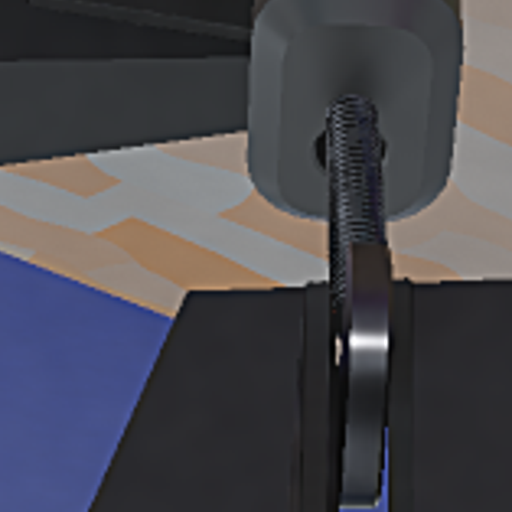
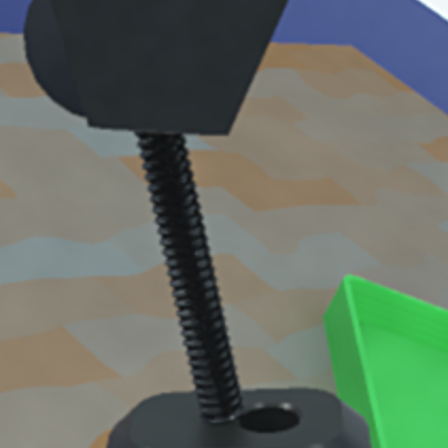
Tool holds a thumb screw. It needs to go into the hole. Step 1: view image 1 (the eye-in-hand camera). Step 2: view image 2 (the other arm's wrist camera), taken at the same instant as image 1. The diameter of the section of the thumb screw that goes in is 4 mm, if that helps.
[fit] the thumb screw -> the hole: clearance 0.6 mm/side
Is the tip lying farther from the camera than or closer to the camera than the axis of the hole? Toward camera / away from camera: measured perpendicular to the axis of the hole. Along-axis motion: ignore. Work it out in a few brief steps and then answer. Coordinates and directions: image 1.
Image 1: tip at (352, 115), hole at (350, 153)
Image 2: tip at (223, 414), hole at (269, 417)
Let g be the gap along the axis, d the offset away from image 1's camera, and s the offset to the right in image 1
s ≈ 0.1 mm
In image 1 it looks -2.8 mm out along the axis: 0.62 g + 0.78 d = -2.8
In image 2 it looks 0.4 mm out along the axis: 0.89 g + 0.01 d + 0.46 s = 0.4
Solving: g = 0.4 mm, d = -3.9 mm
Answer: closer

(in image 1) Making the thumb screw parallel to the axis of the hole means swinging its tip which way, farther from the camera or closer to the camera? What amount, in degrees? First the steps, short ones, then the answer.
If it were straight, the thumb screw would be seen about 37° from end-on
It's seen about 29° from end-on
Its tail end leans 37 - 29 = 8° closer to the camera, so its tip points farther from the camera
Answer: 8 deg closer

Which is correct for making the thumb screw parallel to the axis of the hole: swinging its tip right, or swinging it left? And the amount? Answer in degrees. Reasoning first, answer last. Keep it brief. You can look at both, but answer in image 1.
Tip at (352, 115)
30 mm back along its center line: (362, 352)
If it were straight, that would be at (349, 407)
The difference has a component of 12.3 px right
At about 16.16 px/mm, that's 12.3 / 16.16 = 0.8 mm
Its tail end leans asin(0.8 / 30) = 2° that way, so its tip points left
Answer: 2 deg right
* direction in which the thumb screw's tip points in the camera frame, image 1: [-0.05, -0.44, 0.90]
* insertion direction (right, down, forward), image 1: [-0.03, -0.57, 0.82]
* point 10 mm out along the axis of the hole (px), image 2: (264, 309)
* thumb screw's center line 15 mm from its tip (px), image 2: (186, 250)
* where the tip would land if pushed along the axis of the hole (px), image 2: (223, 419)
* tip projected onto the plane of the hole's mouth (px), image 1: (352, 112)
